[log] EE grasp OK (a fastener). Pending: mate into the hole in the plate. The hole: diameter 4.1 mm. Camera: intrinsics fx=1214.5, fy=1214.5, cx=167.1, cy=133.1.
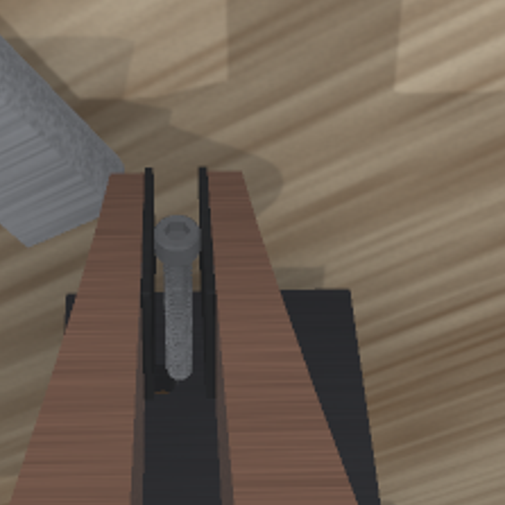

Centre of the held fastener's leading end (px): (179, 369)
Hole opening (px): (161, 379)
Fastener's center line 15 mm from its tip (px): (178, 289)
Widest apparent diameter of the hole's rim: 35 px
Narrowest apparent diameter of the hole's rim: 30 px
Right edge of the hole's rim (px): (179, 378)
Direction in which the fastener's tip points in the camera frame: [0.02, 0.70, 0.71]
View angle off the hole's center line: 33°
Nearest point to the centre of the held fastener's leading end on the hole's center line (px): (160, 368)
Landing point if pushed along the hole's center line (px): (179, 380)
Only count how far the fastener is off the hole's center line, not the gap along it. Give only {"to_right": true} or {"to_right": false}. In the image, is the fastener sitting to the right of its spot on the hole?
{"to_right": true}
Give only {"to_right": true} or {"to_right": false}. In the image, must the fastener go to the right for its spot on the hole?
{"to_right": false}
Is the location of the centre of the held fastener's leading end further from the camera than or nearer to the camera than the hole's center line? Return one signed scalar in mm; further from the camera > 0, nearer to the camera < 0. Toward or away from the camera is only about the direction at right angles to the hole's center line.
0
